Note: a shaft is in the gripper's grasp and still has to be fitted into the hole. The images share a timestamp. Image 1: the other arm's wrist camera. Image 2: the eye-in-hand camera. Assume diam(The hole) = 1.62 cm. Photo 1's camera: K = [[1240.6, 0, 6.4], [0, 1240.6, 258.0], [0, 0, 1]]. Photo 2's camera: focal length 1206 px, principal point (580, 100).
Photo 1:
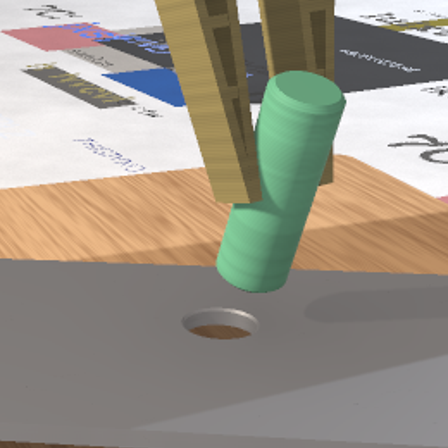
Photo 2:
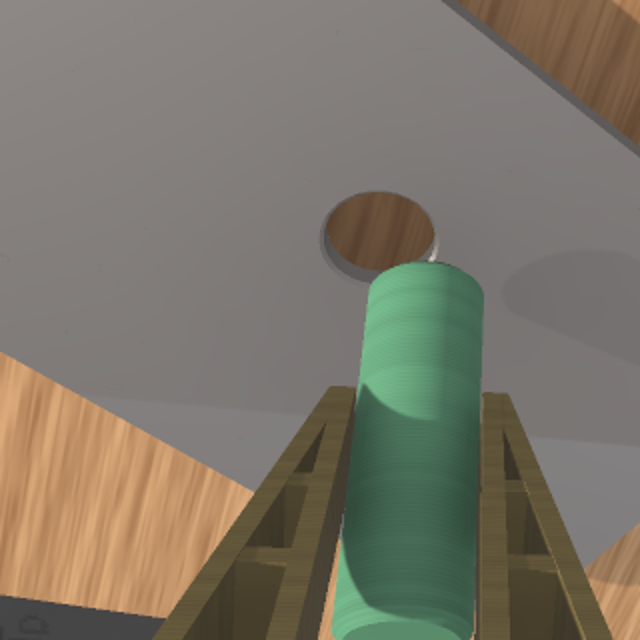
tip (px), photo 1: (250, 274)
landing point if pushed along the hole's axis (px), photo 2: (429, 246)

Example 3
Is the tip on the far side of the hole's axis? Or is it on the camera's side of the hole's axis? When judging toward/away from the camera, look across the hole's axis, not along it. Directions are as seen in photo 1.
far side
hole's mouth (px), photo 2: (379, 241)

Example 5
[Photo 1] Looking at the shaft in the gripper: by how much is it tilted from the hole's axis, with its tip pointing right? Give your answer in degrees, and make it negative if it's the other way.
-11

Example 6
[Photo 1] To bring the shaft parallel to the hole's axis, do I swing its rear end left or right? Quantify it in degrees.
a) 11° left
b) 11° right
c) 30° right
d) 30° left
a
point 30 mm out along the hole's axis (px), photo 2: (363, 377)
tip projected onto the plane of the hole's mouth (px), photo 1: (247, 317)

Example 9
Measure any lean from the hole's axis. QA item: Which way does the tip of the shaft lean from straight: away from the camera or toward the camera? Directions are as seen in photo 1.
The tip leans 15° away from the camera.
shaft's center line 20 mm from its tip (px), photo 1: (272, 201)
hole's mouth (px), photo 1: (220, 323)
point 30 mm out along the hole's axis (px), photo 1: (226, 195)
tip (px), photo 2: (427, 289)
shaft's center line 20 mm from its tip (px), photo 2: (417, 418)
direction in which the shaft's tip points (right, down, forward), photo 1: [-0.12, 0.78, 0.61]
